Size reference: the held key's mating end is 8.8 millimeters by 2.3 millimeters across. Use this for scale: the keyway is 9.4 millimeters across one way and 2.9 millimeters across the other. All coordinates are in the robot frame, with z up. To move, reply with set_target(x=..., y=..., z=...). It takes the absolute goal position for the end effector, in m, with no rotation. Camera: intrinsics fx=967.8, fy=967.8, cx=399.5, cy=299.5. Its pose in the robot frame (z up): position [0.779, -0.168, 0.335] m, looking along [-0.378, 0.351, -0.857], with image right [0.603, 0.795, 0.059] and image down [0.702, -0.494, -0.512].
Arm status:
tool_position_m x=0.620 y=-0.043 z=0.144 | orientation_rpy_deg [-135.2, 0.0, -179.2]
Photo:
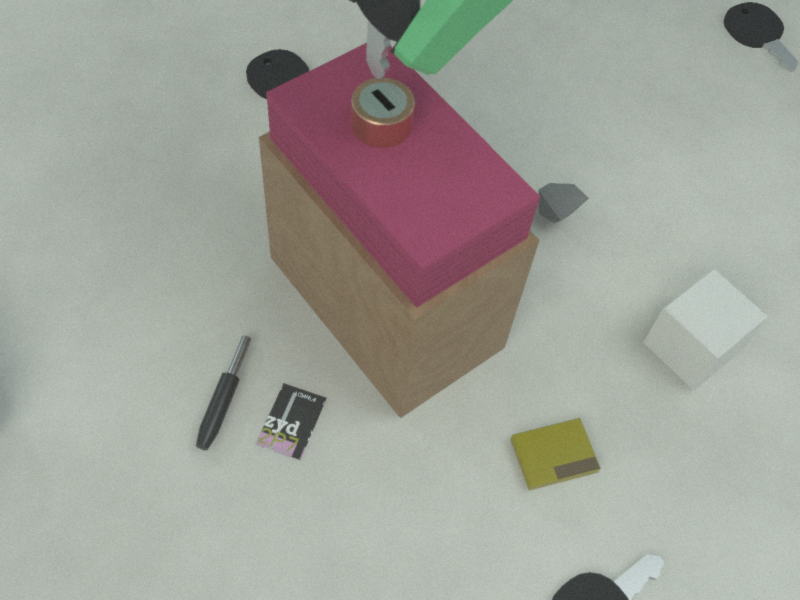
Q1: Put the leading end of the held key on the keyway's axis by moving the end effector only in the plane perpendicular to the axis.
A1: set_target(x=0.619, y=-0.040, z=0.144)
